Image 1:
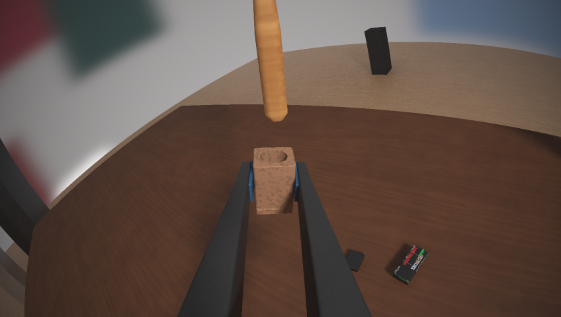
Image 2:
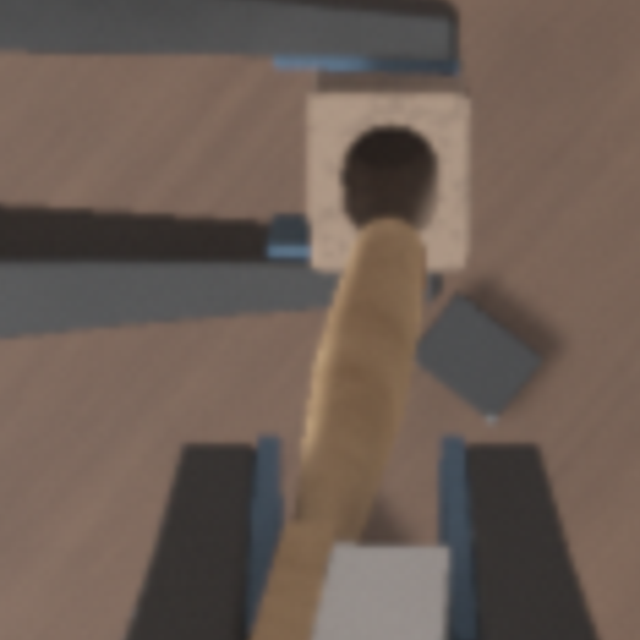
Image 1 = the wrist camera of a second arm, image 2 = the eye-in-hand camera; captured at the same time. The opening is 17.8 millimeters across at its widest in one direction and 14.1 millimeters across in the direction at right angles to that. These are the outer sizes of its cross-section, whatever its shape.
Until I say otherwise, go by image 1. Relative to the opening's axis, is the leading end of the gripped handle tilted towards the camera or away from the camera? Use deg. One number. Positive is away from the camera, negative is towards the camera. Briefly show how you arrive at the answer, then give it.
If it were straight, the gripped handle would be seen about 65° from end-on
It's seen about 61° from end-on
Its tail end leans 65 - 61 = 4° towards the camera, so its leading end points away from the camera
=> 4
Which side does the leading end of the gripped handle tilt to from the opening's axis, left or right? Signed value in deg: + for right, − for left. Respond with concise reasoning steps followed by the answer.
Leading end at (276, 118)
50 mm back along its center line: (267, 34)
If it were straight, that would be at (278, 32)
The difference has a component of 10.1 px left
At about 1.97 px/mm, that's 10.1 / 1.97 = 5.1 mm
Its tail end leans asin(5.1 / 50) = 6° that way, so its leading end points right
=> 6
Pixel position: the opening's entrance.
(273, 156)
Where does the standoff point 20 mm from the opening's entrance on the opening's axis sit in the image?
(273, 128)
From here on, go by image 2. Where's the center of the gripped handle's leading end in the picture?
(391, 261)
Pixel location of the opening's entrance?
(390, 183)
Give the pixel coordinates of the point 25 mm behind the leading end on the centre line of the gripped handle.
(377, 315)
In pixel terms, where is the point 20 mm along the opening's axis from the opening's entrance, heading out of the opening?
(392, 231)
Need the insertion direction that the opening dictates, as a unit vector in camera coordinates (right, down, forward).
[-0.02, -0.43, 0.90]
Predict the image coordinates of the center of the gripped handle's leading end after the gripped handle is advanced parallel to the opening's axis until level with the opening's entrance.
(388, 195)
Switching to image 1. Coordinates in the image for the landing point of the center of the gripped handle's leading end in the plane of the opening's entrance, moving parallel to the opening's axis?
(276, 156)
